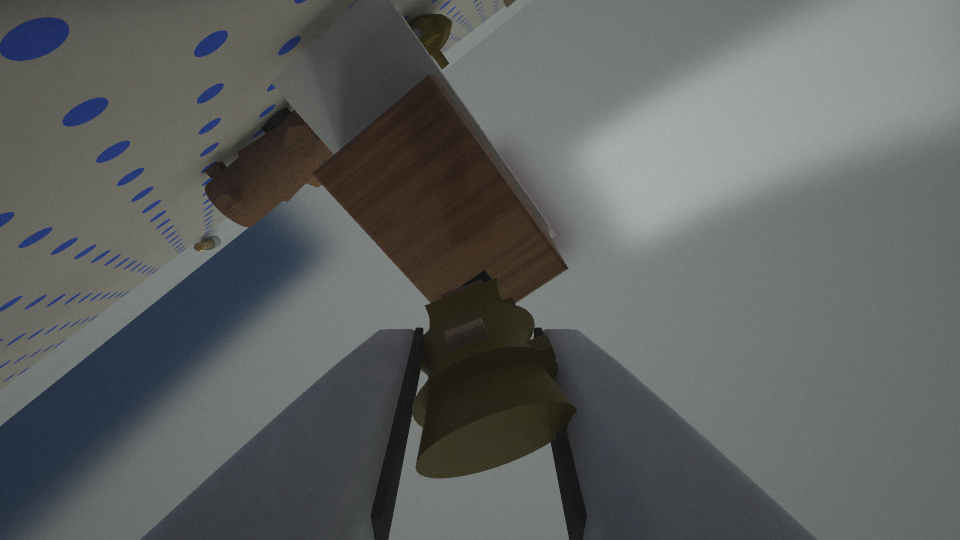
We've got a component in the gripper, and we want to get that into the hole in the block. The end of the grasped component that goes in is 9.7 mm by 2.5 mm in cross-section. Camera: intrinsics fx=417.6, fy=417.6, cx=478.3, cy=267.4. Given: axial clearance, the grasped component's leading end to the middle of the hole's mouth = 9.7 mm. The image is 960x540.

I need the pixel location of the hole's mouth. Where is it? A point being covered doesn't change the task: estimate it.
(471, 286)

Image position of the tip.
(463, 291)

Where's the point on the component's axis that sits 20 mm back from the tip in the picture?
(473, 337)

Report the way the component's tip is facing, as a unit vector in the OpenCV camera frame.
[-0.12, -0.36, 0.93]

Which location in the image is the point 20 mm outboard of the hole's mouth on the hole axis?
(473, 331)

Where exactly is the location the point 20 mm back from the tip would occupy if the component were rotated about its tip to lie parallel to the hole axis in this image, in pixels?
(464, 343)

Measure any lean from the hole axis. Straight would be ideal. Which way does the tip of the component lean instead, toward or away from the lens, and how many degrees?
Away from the lens, 3.1°

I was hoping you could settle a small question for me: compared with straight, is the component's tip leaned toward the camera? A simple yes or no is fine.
No

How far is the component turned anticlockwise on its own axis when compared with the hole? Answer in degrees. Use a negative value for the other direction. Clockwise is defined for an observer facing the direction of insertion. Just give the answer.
-17.0

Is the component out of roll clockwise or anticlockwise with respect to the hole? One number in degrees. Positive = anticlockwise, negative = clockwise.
-17.0

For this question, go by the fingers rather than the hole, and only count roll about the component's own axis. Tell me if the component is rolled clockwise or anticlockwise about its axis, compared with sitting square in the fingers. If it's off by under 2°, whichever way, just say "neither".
Anticlockwise

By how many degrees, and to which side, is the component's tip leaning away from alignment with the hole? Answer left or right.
4.9 degrees, left

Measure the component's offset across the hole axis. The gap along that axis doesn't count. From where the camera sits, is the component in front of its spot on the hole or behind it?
in front
